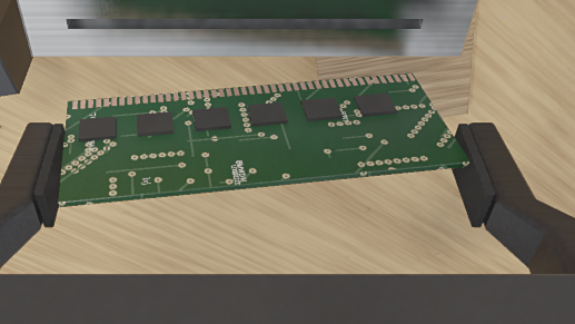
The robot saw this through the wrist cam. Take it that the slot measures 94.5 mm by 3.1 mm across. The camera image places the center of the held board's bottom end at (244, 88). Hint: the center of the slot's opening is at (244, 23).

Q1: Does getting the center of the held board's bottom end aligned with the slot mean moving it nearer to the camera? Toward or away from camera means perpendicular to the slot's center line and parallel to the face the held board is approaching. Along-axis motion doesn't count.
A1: Yes
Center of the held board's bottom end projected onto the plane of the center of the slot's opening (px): (243, 64)

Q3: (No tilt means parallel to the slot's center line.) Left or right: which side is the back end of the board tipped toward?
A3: Right

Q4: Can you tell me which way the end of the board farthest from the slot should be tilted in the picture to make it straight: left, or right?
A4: Left
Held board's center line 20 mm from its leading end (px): (257, 134)
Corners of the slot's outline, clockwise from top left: (69, 18), (419, 18), (417, 28), (71, 28)

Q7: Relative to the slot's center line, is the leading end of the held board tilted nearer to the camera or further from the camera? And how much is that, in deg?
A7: 3.7° further

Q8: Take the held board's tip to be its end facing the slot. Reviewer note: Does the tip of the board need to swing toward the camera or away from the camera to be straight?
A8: The tip needs to swing 3.7° toward the camera.
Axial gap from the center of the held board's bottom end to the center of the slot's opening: 11 mm
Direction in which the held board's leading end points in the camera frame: [-0.14, -0.65, 0.75]
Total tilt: 8.9°
